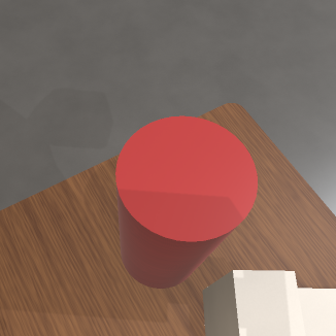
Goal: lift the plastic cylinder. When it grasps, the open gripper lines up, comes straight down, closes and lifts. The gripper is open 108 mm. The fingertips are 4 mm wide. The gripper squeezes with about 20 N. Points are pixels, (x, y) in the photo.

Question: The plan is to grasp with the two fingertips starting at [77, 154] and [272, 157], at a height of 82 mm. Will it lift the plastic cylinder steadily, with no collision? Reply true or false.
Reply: false
